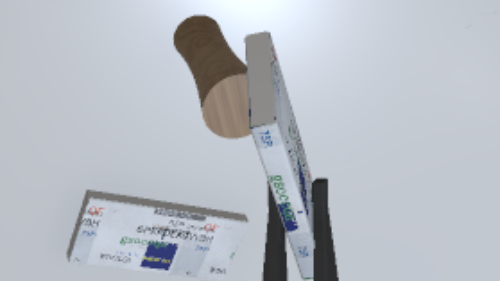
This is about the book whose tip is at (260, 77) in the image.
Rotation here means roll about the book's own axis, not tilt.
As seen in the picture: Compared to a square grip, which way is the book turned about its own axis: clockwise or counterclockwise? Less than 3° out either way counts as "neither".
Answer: counterclockwise
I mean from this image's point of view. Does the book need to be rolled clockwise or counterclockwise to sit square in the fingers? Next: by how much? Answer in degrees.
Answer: clockwise, 12°
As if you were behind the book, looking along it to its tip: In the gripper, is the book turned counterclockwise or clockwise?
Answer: clockwise
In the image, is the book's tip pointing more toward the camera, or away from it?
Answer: toward
